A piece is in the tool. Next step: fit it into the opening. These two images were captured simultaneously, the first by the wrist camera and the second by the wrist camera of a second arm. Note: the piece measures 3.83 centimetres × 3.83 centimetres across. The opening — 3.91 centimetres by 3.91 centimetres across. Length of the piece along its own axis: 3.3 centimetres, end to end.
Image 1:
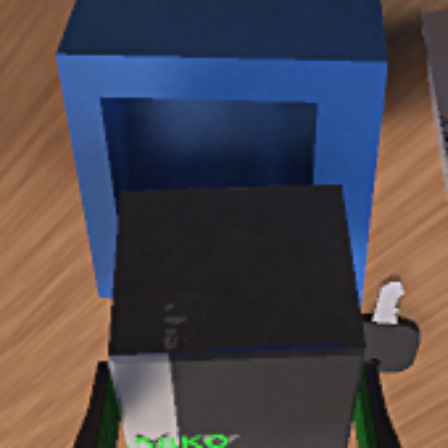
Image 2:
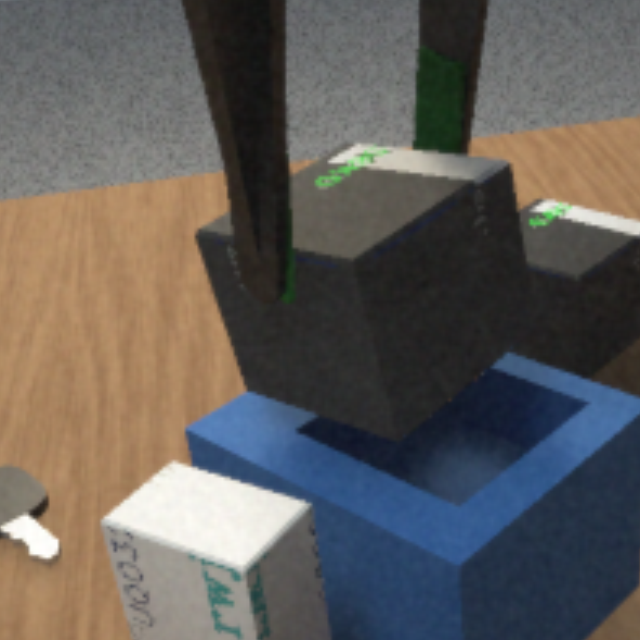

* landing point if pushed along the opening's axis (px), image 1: [235, 207]
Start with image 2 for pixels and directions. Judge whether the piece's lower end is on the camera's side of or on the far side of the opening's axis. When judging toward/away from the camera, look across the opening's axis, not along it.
far side
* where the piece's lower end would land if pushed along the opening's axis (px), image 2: [395, 414]
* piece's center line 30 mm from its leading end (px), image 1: [237, 400]
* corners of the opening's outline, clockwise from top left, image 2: [293, 430], [428, 344], [590, 402], [459, 507]
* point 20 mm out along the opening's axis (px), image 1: [201, 258]
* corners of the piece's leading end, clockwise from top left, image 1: [125, 190], [336, 184], [323, 300], [142, 306]
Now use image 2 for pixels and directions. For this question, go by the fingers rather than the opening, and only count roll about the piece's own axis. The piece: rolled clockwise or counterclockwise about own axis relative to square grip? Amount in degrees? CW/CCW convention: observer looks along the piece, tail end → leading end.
0°
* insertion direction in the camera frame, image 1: [0.06, -0.63, 0.77]
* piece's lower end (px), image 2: [391, 363]
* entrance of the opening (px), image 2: [442, 416]
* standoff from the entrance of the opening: 11.1 mm
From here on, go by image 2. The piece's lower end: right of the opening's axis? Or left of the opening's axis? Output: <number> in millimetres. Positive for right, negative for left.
-8.7
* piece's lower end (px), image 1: [232, 250]
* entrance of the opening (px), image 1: [211, 178]
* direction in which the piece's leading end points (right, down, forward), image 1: [-0.03, -0.71, 0.70]
